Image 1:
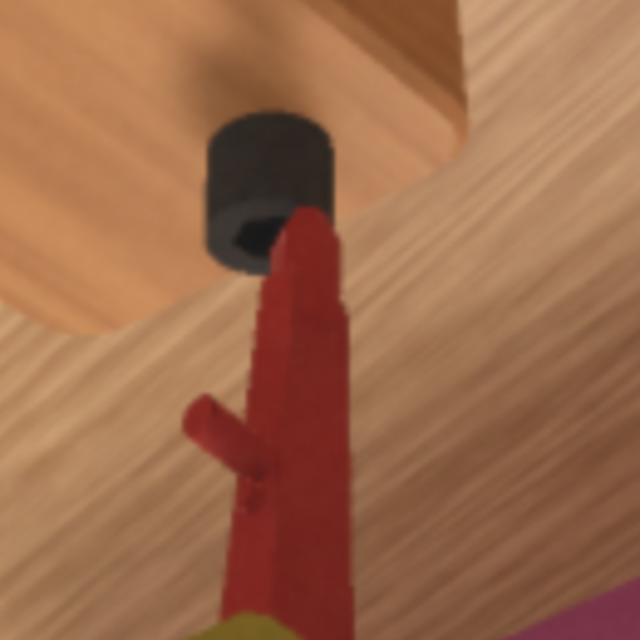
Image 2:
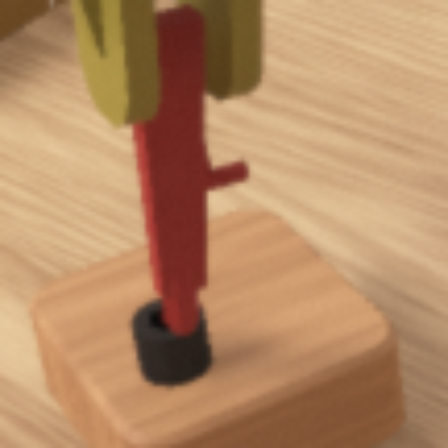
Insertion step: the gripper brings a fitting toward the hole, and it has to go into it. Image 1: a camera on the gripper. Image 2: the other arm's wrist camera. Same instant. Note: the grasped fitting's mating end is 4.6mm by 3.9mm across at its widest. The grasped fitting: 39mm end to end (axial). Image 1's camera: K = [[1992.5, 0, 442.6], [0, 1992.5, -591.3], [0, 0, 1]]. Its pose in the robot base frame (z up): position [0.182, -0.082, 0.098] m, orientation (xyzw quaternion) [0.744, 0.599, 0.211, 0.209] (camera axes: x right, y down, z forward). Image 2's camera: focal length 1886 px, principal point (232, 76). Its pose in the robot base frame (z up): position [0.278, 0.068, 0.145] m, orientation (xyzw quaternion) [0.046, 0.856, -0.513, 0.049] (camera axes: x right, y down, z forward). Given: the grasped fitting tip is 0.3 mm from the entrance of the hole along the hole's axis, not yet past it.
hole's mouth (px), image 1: (269, 238)
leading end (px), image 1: (308, 217)
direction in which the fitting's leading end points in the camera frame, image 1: [-0.01, -0.50, 0.87]
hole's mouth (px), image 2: (167, 318)
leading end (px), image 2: (183, 329)
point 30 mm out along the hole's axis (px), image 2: (126, 91)
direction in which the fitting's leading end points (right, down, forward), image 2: [0.05, 0.90, 0.44]
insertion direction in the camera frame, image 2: [0.13, 0.87, 0.47]
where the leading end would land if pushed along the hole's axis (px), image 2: (183, 331)
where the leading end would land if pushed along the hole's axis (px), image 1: (308, 214)

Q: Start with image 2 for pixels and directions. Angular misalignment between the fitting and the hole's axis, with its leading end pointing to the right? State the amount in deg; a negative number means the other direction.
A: -5.0

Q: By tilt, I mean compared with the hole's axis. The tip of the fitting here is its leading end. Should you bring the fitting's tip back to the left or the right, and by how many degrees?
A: The right, 5.0°

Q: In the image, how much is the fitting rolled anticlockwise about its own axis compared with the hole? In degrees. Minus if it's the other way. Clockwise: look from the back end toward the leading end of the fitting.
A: -0.3

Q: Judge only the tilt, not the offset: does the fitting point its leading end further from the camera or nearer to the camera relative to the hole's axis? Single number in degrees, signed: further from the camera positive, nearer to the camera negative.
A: -1.4

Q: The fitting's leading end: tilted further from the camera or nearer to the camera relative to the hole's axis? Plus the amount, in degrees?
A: 1.4° nearer

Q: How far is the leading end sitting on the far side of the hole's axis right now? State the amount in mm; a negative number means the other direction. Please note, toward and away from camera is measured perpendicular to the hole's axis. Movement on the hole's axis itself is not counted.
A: -3.2

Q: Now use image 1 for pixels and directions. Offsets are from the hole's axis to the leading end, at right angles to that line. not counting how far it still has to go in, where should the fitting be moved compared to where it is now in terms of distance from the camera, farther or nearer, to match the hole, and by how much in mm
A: farther, 2.5 mm

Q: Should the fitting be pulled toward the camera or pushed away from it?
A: pushed
